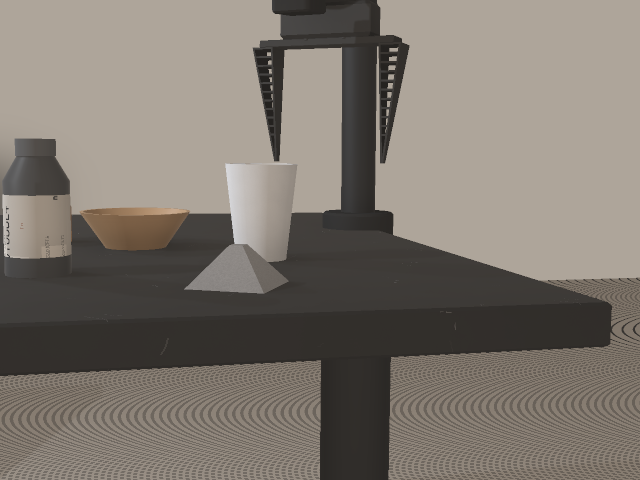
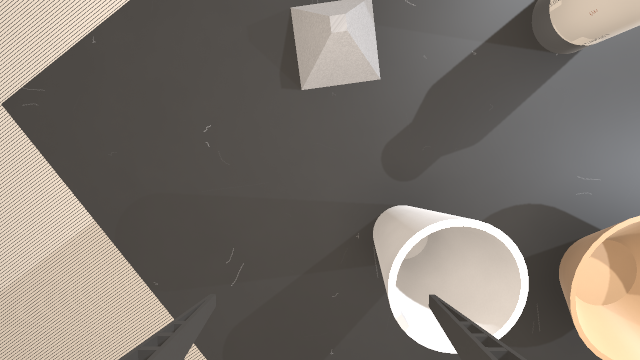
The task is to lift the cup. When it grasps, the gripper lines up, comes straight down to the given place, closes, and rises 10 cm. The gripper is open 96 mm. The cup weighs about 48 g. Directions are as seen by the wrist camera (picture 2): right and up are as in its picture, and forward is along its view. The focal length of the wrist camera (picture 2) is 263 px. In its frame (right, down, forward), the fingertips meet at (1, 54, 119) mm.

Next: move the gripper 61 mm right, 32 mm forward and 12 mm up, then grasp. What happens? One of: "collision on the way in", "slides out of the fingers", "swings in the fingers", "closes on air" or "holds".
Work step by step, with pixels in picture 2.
Open fingertips: (344, 254) and (513, 254)
Their height above the table: 54 mm
Way in: clear.
The fingers overlap it by 31 mm from their tips.
Width at the pads: 63 mm
Once gripped, the pads press on it head-on.
Weight: about 48 g
Center of mass: (421, 252), 4 mm horizontally from the middle of where it's gripped
The pads can hold that.
Answer: holds
